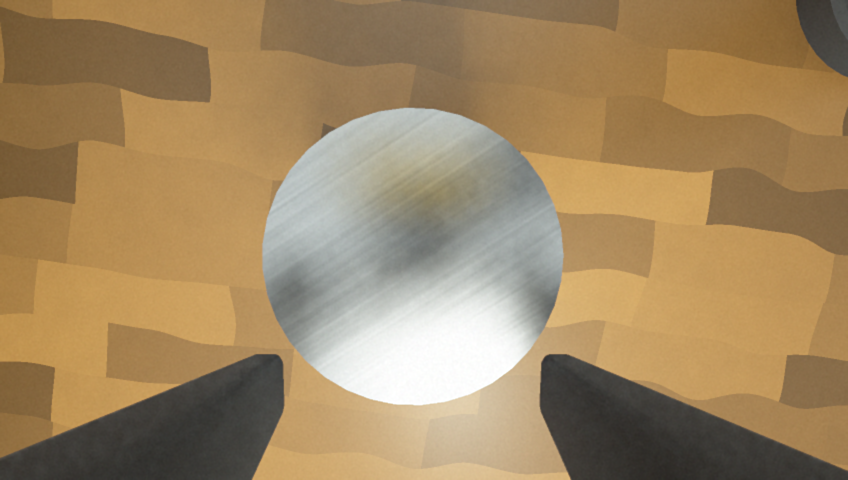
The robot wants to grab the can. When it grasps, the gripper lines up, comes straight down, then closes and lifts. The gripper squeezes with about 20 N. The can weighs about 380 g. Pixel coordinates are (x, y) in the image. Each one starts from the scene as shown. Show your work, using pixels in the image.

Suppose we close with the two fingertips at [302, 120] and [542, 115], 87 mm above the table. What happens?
Way in: clear.
The fingers overlap it by 23 mm from their tips.
They meet a corner or a slope.
That's too steep for friction to hold.
Answer: It slips out as the fingers close.

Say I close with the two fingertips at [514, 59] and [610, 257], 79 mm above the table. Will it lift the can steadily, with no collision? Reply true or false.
Way in: clear.
Between the pads: nothing. They close 7 mm to the side of it.
Answer: false
